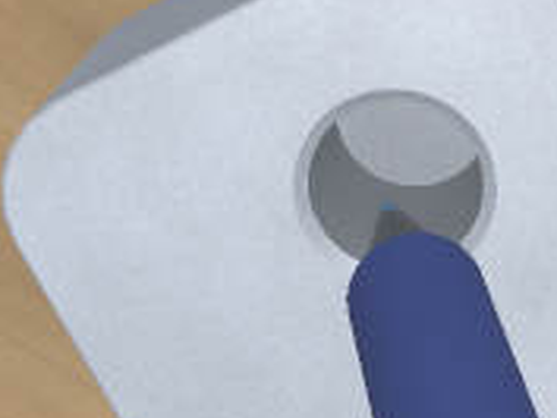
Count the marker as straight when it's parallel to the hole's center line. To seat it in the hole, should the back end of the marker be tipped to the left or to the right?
left
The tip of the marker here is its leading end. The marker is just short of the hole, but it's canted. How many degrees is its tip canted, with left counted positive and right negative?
+10°
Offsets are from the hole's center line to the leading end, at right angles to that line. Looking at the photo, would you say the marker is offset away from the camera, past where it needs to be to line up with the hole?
No
